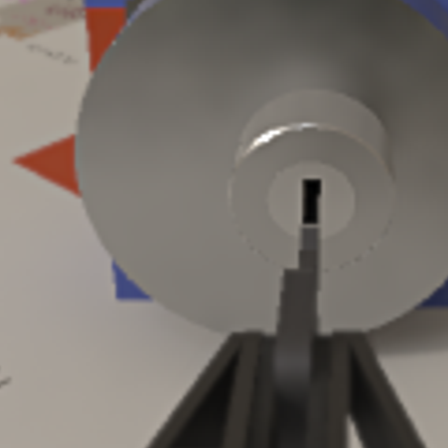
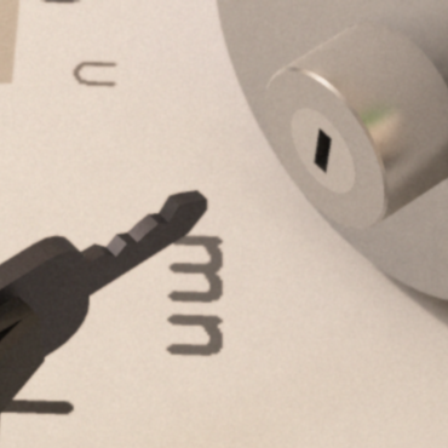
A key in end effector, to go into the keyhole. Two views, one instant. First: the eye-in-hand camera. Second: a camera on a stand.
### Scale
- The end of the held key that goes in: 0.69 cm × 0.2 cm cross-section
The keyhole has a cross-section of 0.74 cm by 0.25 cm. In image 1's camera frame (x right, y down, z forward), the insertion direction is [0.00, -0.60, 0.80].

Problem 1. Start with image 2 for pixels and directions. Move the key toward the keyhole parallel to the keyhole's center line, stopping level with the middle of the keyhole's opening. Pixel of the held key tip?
(333, 118)
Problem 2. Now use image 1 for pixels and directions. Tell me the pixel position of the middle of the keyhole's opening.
(311, 201)
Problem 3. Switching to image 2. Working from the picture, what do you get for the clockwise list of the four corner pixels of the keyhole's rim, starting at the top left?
(319, 127), (332, 138), (326, 174), (314, 162)
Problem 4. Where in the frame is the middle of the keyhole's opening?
(322, 150)
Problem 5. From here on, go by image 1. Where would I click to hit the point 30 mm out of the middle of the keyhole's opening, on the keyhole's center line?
(301, 319)
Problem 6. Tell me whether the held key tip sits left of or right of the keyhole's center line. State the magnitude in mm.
right, 0.4 mm
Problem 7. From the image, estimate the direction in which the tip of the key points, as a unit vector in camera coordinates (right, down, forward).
[0.00, -0.60, 0.80]
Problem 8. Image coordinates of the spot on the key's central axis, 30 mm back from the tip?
(299, 389)
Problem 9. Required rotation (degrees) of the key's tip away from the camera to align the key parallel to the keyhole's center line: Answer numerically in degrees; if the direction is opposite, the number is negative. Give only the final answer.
0
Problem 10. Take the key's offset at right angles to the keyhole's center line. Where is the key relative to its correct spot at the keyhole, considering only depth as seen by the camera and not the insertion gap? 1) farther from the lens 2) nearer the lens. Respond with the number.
2
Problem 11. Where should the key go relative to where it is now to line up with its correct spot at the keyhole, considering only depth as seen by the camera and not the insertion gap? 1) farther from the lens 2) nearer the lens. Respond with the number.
1
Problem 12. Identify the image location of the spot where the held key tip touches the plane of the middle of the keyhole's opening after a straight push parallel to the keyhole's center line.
(317, 155)
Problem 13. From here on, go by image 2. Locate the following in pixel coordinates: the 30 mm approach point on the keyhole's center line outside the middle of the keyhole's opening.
(148, 261)
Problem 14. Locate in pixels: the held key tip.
(202, 199)
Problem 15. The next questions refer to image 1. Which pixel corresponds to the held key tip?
(311, 232)
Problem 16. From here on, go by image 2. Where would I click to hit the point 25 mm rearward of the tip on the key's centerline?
(43, 299)
